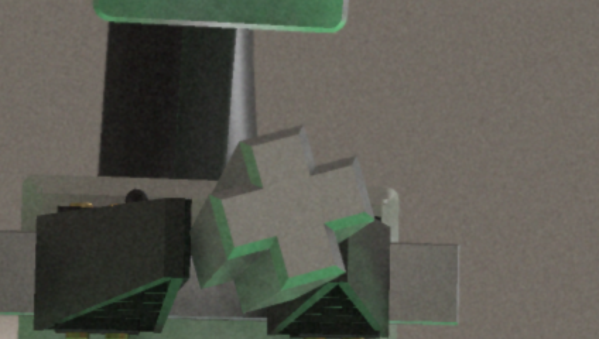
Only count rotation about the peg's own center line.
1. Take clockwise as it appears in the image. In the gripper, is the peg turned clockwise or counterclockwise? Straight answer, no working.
counterclockwise

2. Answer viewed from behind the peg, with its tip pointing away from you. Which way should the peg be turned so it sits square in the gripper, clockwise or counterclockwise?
counterclockwise
